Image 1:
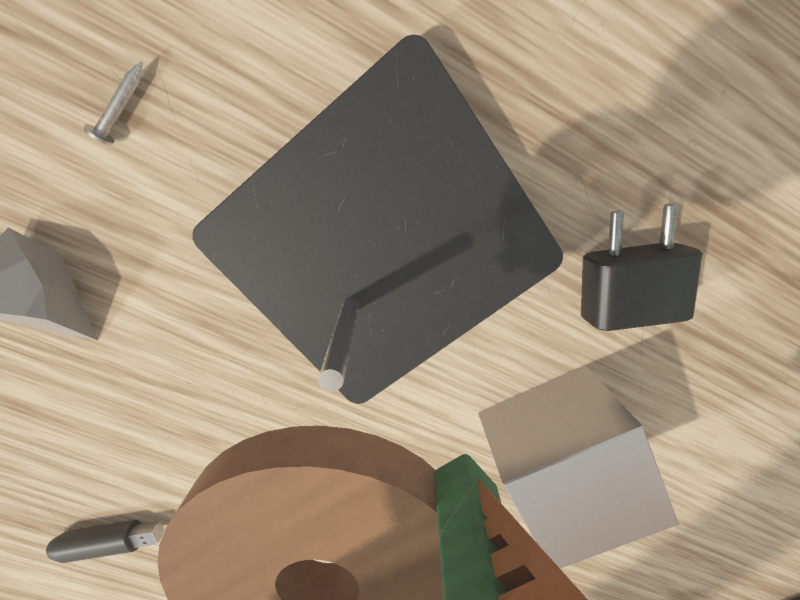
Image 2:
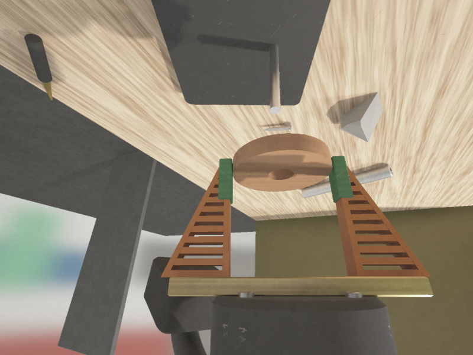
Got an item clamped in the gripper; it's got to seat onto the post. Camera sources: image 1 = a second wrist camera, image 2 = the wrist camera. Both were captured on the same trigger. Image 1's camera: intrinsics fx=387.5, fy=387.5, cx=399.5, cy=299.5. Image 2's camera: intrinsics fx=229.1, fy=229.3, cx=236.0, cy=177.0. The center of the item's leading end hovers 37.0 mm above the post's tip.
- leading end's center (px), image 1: (327, 537)
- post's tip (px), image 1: (330, 380)
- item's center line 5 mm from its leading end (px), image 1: (321, 568)
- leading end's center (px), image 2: (279, 160)
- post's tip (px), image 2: (275, 110)
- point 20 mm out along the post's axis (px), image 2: (275, 139)
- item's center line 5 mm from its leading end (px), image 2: (280, 169)
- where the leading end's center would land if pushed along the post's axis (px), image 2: (277, 100)
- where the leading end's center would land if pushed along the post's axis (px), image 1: (349, 402)
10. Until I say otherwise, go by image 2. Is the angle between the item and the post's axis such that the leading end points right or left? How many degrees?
left, 2.8°
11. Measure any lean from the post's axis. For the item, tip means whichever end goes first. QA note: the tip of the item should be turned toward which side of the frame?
Right
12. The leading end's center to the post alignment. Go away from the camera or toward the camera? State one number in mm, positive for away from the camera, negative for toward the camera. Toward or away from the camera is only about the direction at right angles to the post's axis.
7.6
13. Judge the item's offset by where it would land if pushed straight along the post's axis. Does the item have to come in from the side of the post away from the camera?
No
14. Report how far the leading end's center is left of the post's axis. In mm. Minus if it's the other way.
-1.6
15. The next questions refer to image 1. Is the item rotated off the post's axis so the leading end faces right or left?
right
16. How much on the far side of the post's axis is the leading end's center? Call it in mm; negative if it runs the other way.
5.3
